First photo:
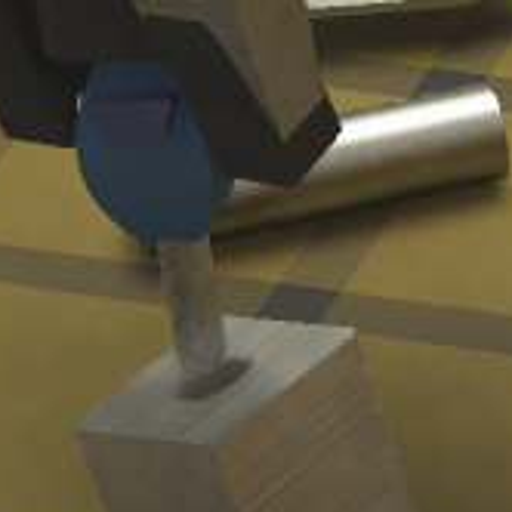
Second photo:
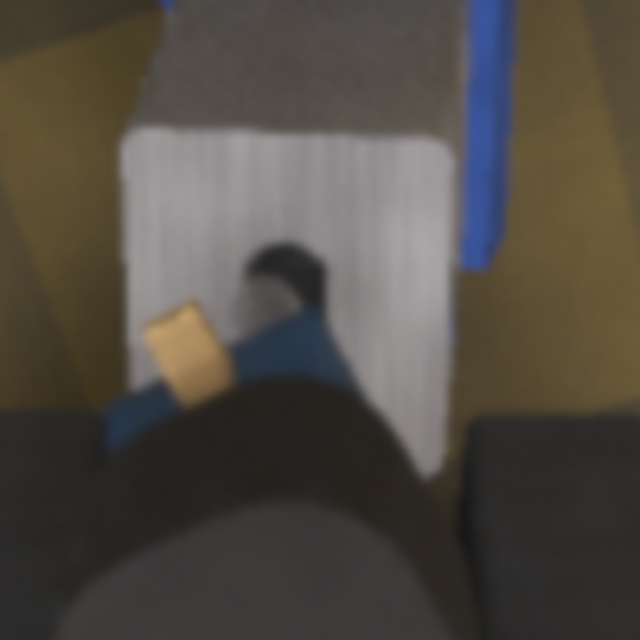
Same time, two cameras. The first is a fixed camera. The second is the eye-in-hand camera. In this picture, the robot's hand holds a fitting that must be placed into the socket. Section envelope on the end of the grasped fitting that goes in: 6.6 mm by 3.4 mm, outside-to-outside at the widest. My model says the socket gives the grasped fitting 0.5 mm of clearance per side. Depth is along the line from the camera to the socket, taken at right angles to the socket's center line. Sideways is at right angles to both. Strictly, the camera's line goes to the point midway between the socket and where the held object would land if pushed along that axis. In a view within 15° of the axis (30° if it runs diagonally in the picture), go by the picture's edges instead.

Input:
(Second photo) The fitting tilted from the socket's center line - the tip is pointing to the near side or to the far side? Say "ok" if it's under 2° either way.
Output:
far side
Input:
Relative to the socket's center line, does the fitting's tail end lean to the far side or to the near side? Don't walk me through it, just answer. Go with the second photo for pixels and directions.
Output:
near side
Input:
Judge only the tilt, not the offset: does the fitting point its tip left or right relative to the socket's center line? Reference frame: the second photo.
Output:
left
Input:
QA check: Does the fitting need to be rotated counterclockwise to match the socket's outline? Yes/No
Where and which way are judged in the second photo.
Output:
No
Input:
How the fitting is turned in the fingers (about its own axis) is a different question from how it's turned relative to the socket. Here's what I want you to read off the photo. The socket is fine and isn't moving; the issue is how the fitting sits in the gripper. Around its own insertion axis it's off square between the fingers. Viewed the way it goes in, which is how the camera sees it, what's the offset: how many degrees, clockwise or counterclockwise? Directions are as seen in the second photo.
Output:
28 degrees counterclockwise
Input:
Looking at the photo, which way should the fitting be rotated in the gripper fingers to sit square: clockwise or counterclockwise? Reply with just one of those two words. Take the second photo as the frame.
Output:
clockwise
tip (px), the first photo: (204, 360)
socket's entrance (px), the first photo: (215, 378)
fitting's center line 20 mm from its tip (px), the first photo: (165, 143)
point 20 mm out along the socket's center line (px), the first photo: (138, 173)
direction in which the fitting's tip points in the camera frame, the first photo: [0.05, 0.87, 0.48]
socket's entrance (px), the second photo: (286, 308)
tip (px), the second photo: (279, 329)
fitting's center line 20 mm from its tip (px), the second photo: (276, 476)
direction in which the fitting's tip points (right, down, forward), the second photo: [0.01, -0.43, 0.90]
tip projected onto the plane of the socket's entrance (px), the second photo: (282, 312)
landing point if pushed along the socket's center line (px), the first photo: (211, 379)
